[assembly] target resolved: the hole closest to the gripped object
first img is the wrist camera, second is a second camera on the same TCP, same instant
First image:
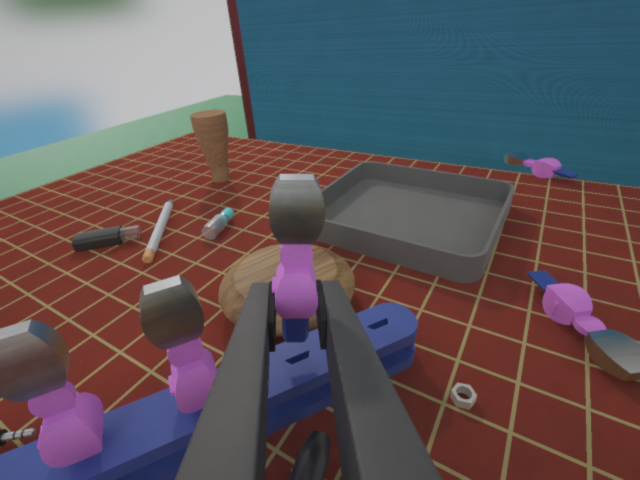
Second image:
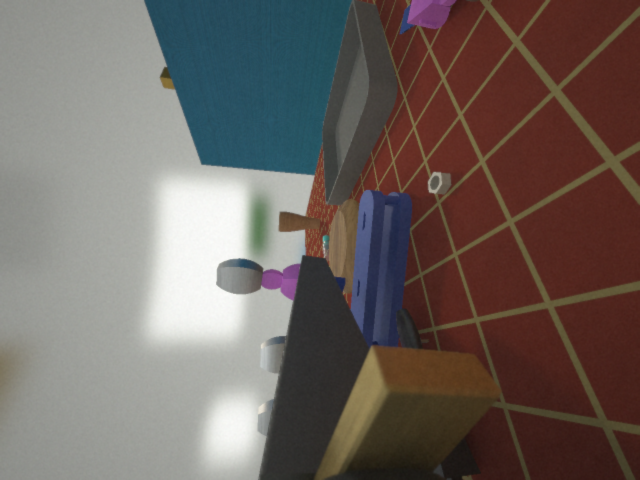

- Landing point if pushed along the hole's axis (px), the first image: [297, 354]
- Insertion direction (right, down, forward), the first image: [0.07, 0.85, 0.51]
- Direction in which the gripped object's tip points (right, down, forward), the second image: [0.97, 0.13, 0.22]
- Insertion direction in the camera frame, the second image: [0.98, 0.05, 0.18]
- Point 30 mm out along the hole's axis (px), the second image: [313, 287]
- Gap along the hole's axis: 10 mm
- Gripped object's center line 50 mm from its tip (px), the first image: [296, 245]
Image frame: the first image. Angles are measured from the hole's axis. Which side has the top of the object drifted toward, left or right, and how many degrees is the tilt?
Right, 6°
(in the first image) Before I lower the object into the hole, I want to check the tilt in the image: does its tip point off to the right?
No
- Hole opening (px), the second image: [358, 288]
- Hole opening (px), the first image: [298, 358]
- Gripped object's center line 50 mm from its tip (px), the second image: [265, 278]
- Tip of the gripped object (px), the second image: [343, 286]
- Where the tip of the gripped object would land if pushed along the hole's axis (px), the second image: [357, 286]
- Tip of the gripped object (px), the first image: [295, 339]
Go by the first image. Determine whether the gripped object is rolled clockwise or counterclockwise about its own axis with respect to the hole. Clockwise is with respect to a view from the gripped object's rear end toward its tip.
Clockwise
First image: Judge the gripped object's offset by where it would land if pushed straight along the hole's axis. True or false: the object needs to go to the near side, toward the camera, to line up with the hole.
True
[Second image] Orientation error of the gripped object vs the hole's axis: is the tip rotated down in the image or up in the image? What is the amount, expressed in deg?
Down, 5°
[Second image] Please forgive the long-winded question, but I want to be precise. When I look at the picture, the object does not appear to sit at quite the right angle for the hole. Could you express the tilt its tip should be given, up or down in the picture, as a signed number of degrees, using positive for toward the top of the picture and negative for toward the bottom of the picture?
+5°
